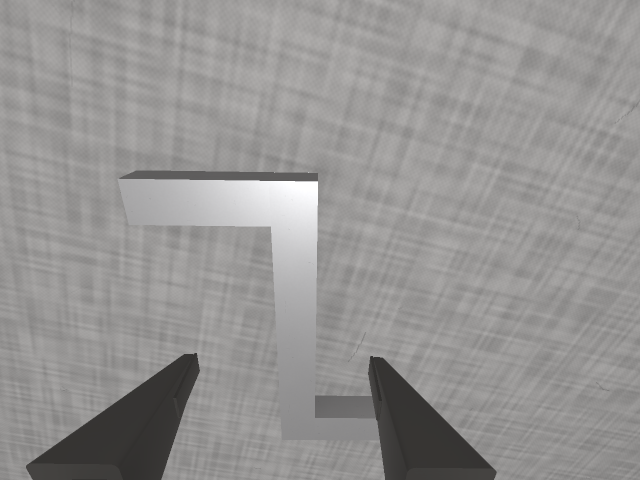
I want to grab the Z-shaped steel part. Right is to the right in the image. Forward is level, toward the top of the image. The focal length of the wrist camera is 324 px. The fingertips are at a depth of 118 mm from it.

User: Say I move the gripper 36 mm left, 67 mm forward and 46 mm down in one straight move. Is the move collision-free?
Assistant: No.

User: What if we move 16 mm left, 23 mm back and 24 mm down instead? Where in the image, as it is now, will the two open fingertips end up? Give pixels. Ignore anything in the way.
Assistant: (189, 360) and (323, 362)

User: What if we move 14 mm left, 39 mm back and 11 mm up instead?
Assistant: (168, 461) and (330, 462)

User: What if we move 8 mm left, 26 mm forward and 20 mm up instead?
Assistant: (128, 348) and (355, 352)

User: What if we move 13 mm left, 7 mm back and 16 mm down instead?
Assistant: (182, 346) and (330, 348)
